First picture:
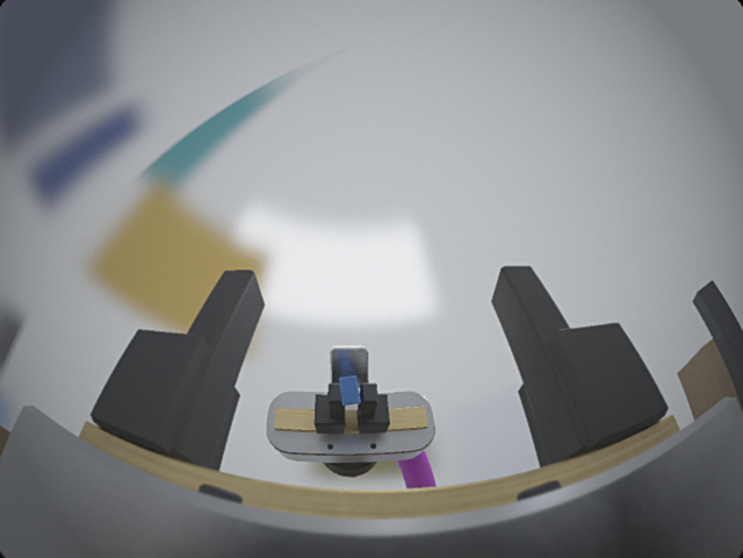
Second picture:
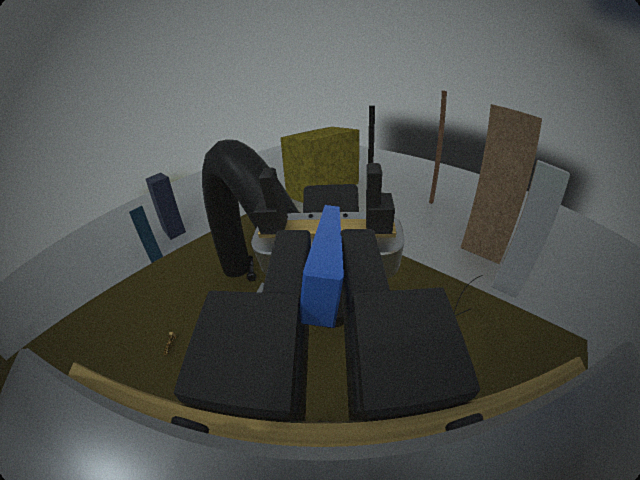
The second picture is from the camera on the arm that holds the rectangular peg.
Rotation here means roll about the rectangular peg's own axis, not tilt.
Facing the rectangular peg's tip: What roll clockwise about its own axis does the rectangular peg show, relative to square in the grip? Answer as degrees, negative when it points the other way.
-7.6
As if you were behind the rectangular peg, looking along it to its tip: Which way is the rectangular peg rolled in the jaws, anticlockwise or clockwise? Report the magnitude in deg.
7.6° clockwise
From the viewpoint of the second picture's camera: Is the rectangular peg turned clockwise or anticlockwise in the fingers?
Clockwise
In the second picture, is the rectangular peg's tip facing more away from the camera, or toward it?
Away
